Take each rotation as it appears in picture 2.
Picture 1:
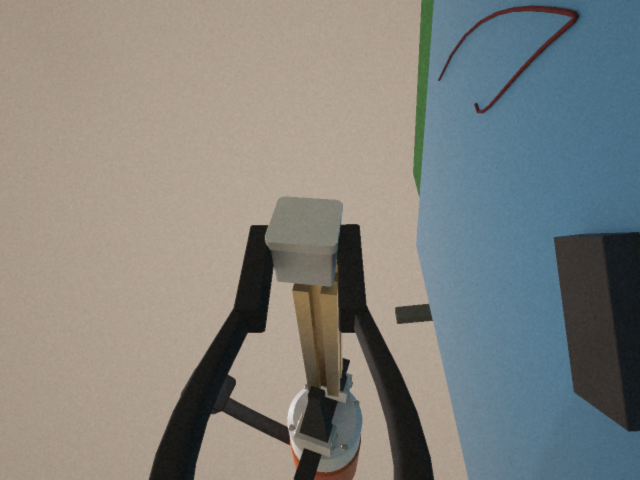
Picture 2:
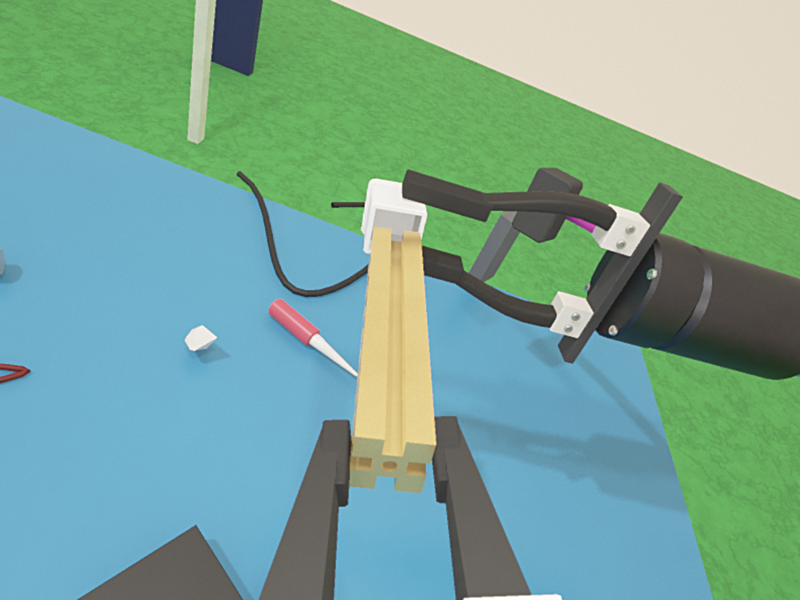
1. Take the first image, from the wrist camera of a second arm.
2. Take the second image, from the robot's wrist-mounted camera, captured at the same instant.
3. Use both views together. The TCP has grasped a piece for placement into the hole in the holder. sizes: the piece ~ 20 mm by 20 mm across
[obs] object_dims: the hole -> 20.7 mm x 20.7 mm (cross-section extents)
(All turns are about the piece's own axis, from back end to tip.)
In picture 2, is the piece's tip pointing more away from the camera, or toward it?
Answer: Away
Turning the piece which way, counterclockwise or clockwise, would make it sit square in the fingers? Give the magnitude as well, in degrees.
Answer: 9° counterclockwise
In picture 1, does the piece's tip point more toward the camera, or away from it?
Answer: Toward
